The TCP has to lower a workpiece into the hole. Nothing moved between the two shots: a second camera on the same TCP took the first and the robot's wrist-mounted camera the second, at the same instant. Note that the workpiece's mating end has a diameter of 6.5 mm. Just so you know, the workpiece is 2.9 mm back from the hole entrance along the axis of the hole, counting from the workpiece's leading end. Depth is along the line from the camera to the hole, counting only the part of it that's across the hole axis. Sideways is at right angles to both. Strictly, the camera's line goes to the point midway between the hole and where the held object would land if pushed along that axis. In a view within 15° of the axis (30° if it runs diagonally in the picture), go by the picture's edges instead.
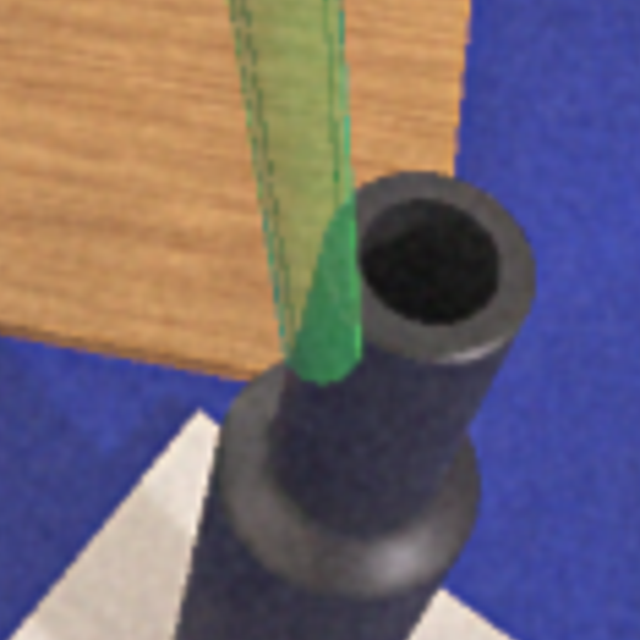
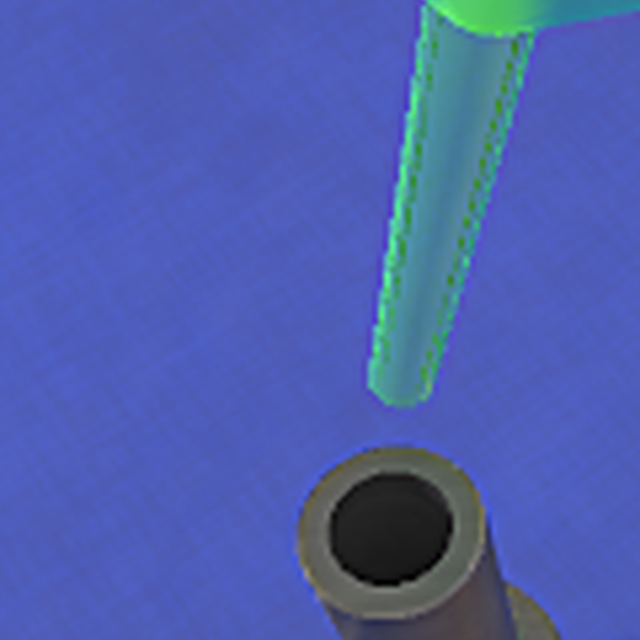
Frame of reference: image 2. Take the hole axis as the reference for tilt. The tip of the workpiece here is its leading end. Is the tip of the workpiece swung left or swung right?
It's swung left.
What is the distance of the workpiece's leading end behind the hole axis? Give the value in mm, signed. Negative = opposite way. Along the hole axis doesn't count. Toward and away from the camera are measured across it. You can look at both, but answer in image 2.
11.0
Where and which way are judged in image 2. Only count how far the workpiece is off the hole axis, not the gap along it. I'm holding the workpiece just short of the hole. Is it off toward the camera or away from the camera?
It's off away from the camera.
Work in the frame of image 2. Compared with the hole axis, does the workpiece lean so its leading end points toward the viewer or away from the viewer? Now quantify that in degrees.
6 degrees away
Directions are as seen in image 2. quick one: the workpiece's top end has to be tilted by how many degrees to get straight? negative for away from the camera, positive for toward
-6°
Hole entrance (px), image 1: [430, 261]
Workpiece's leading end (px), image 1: [321, 350]
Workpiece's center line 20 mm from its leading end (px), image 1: [300, 147]
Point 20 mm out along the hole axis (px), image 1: [492, 102]
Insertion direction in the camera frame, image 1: [-0.04, 0.52, 0.85]
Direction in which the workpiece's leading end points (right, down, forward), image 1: [0.14, 0.66, 0.74]
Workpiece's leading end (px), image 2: [401, 379]
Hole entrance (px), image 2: [390, 528]
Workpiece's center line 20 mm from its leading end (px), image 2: [430, 247]
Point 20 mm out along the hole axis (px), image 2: [343, 412]
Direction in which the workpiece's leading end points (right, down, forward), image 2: [-0.25, 0.41, 0.87]
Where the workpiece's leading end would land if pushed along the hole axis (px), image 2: [407, 396]
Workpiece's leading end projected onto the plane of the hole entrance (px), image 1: [316, 368]
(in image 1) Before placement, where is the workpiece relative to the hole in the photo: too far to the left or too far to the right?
It's too far to the left.
